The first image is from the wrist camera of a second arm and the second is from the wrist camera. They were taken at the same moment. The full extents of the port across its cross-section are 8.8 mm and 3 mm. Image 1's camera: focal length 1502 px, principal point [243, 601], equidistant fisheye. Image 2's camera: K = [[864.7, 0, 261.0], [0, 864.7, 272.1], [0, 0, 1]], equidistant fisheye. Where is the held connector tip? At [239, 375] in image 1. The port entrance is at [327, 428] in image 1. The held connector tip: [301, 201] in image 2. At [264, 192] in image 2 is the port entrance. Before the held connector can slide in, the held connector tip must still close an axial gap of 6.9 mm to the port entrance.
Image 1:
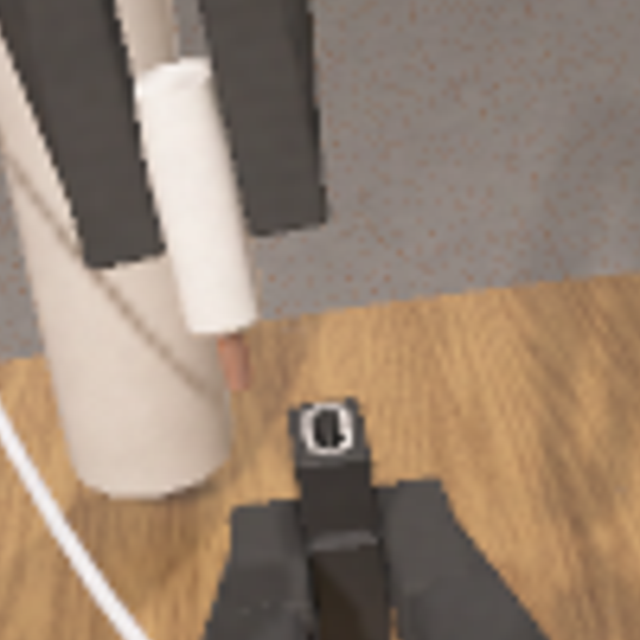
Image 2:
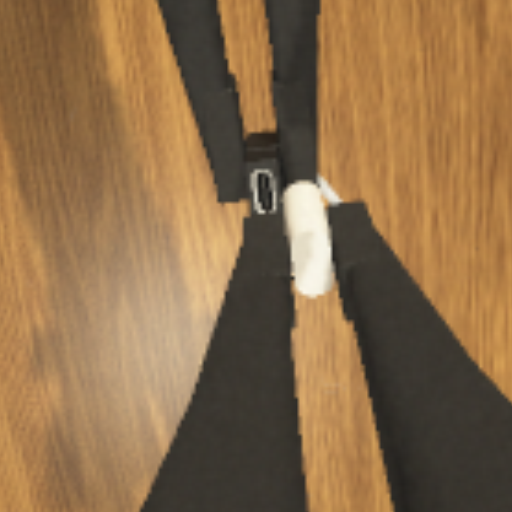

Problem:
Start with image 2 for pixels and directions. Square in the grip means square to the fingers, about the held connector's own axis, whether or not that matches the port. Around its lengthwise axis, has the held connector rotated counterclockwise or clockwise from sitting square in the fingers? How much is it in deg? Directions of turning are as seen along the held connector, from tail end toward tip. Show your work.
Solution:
Across its tip, its midline runs from [295, 202] to [308, 200]
Square in the fingers, that would run from [295, 202] to [308, 200]
So it's rolled about 0°
=> 0 deg
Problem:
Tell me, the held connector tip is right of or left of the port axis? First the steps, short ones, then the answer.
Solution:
Tip at [301, 201], port at [264, 192]
Gap along the axis ≈ 6.9 mm
Pushed straight in, it lands at [301, 189]
Its miss has a component of 36.8 px right
Scale that way ≈ 4.84 px/mm
Offset = 36.8 / 4.84 = 7.6 mm
=> Right
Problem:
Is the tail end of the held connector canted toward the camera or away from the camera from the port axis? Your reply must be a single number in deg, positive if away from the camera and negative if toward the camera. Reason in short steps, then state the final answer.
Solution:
Tip at [301, 201]
20 mm back along its center line: [308, 240]
If it were straight, that would be at [303, 241]
The difference has a component of 0.9 px toward the camera
At about 5.16 px/mm, that's 0.9 / 5.16 = 0.2 mm
Its tail end leans asin(0.2 / 20) = 1° that way, so its tip points away from the camera
=> -1
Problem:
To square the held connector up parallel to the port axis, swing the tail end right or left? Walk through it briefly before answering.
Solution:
Tip at [301, 201]
20 mm back along its center line: [308, 240]
If it were straight, that would be at [303, 241]
The difference has a component of 5.1 px right
At about 5.62 px/mm, that's 5.1 / 5.62 = 0.9 mm
Its tail end leans asin(0.9 / 20) = 3° that way, so its tip points left
=> Left
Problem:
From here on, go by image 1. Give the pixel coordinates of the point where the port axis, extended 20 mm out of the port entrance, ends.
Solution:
[299, 238]
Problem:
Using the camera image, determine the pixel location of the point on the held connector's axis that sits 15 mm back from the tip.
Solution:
[207, 231]
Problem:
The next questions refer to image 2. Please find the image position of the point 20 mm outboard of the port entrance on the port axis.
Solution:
[261, 229]
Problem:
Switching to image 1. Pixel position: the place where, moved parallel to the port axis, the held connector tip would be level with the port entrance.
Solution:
[250, 438]
